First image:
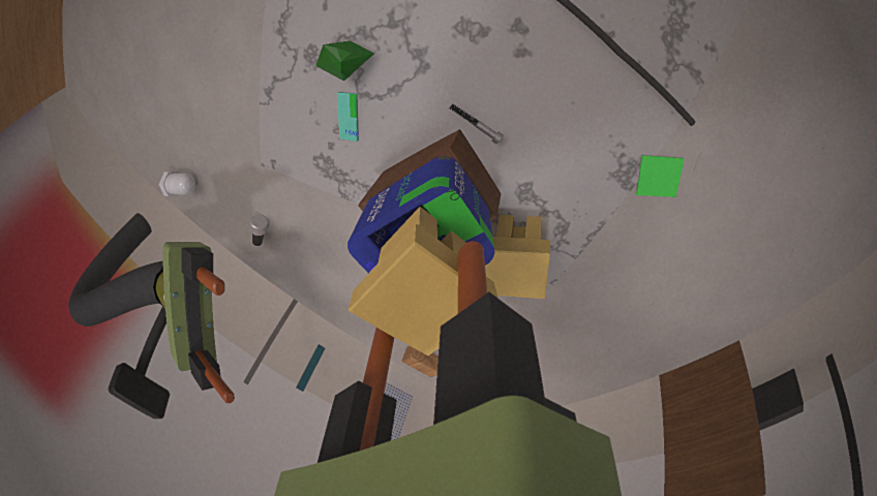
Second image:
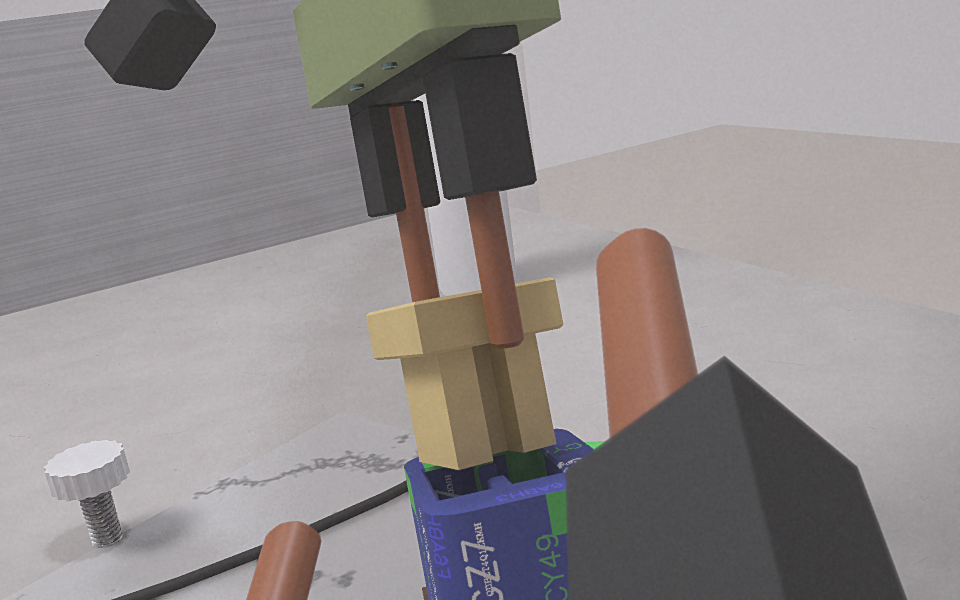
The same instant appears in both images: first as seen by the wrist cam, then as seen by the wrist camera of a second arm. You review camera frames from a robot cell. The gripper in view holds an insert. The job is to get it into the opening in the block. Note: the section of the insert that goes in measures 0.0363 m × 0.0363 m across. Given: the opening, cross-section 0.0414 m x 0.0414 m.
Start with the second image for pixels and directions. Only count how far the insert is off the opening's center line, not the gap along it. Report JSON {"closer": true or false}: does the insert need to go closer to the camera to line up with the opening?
{"closer": true}
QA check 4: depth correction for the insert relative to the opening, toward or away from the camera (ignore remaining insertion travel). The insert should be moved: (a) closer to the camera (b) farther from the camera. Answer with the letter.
a
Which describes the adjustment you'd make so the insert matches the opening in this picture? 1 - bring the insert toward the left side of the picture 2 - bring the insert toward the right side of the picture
2
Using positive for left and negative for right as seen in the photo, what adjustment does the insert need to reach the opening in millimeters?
-0.7 mm
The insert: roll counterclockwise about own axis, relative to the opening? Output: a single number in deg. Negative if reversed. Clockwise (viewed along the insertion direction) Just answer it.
15
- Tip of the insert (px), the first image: [423, 245]
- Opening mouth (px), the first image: [413, 246]
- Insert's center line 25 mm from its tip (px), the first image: [423, 270]
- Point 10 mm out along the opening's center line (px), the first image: [411, 256]
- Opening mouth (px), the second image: [491, 470]
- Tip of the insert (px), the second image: [486, 453]
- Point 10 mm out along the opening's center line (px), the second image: [486, 441]
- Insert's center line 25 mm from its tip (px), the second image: [472, 382]
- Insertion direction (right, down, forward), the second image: [0.17, 0.98, 0.09]
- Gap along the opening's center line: 4.1 mm
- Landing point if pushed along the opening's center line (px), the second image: [488, 464]
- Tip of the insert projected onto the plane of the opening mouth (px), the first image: [424, 241]
